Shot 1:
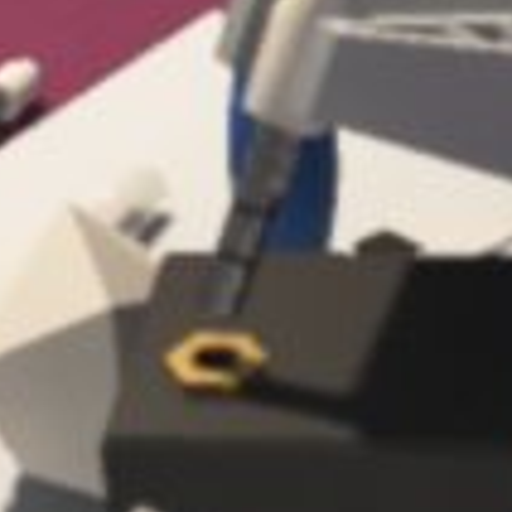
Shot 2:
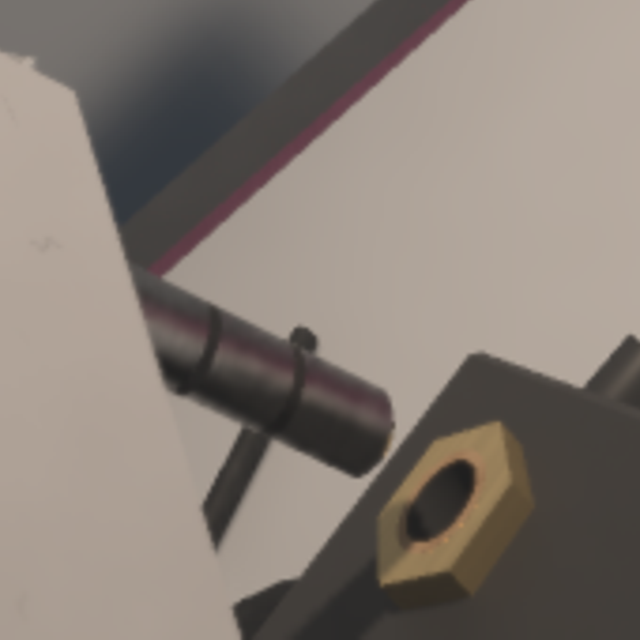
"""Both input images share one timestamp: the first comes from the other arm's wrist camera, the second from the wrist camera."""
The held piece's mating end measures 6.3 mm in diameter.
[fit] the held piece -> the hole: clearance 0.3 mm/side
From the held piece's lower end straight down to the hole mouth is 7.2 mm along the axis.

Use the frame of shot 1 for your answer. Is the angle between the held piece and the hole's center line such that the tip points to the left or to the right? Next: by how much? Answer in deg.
left, 22°
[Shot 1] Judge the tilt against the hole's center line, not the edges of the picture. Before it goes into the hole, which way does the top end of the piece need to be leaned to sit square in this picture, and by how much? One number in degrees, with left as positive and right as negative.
22°
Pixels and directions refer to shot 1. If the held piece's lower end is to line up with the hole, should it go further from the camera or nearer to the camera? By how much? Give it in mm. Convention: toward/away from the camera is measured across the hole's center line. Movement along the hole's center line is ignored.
nearer, 0.4 mm
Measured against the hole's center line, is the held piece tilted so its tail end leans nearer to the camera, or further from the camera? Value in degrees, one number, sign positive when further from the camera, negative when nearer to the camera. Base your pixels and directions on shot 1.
6
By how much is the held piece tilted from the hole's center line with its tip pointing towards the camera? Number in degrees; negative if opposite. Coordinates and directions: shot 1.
6
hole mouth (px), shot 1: x=215, y=358
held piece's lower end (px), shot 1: x=216, y=312
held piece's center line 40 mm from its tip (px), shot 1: x=309, y=45
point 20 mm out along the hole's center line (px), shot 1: x=205, y=233
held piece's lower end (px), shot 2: x=375, y=435
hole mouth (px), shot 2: x=441, y=500
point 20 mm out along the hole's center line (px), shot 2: x=263, y=299
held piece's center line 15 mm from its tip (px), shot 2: x=212, y=357
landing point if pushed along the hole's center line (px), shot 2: x=440, y=508
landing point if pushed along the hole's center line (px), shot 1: x=220, y=356
